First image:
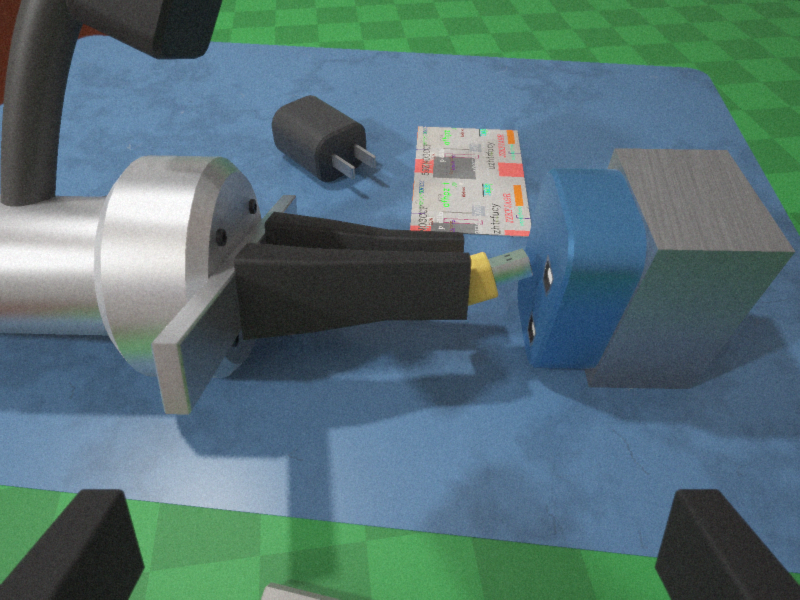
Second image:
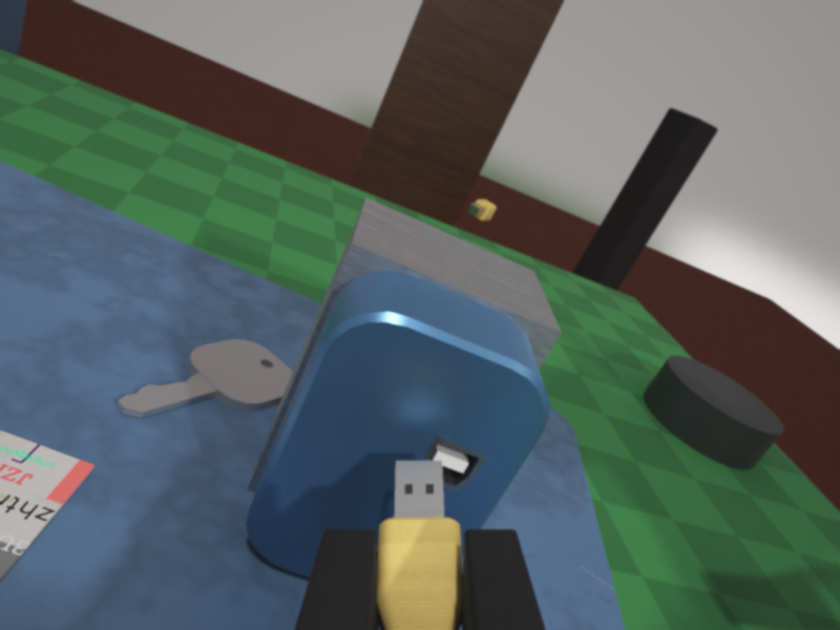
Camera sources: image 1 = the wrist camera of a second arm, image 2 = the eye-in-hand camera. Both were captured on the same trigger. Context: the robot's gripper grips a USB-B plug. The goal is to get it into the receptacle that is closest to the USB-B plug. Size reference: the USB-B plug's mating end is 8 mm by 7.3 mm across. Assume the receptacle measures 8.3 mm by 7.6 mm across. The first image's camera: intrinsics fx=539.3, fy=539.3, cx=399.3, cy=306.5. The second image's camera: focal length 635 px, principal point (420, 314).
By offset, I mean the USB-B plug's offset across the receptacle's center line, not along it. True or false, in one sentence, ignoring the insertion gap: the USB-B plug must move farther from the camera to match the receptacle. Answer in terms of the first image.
False, it must not move farther from the camera.

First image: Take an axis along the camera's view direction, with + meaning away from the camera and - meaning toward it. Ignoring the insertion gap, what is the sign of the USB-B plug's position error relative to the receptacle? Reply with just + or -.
+

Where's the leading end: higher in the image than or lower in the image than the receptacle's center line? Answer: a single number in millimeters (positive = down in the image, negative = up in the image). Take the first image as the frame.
-5

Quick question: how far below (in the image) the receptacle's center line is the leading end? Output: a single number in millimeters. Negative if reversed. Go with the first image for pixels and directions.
-5

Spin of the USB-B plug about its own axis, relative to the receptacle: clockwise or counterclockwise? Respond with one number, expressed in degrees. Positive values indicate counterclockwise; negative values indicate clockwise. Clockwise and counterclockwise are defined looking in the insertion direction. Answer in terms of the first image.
24

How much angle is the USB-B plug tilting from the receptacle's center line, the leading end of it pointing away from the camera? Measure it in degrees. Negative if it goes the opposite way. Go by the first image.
-7

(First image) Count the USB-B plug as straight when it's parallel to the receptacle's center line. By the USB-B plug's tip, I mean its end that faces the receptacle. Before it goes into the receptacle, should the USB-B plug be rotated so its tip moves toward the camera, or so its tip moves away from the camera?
It should be rotated so its tip moves away from the camera.

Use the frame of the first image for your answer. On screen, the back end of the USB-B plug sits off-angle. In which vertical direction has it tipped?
Down

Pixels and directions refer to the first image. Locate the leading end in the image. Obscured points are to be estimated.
(528, 262)

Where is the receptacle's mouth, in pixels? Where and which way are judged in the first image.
(547, 277)

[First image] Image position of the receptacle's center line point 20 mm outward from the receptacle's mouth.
(482, 276)

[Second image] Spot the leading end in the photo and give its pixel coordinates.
(418, 471)

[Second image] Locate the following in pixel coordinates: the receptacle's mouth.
(450, 465)

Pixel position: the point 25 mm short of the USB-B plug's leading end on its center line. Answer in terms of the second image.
(420, 618)

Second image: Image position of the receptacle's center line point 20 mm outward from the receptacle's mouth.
(455, 546)

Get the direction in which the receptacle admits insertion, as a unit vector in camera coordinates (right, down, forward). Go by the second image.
[0.00, -0.42, 0.91]

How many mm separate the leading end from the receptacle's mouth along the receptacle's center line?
5 mm

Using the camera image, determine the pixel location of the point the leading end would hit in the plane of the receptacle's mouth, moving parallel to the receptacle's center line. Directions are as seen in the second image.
(419, 453)

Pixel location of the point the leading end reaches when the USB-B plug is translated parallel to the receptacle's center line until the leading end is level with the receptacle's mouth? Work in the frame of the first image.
(544, 262)
